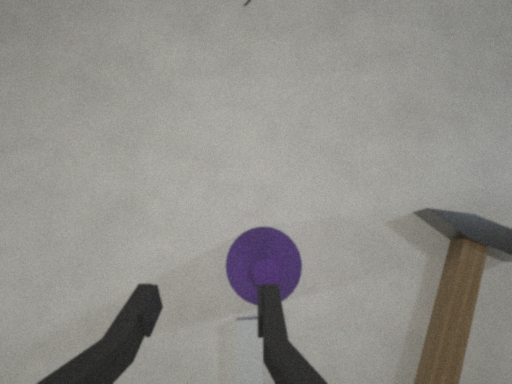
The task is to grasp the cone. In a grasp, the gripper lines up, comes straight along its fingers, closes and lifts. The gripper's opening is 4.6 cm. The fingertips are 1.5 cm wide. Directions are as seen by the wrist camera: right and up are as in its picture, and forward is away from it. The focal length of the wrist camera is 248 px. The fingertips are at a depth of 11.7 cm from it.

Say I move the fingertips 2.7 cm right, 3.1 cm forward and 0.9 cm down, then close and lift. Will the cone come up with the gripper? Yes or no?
No

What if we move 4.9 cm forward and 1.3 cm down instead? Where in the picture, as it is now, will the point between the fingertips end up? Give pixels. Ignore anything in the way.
(222, 284)

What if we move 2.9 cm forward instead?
(218, 275)
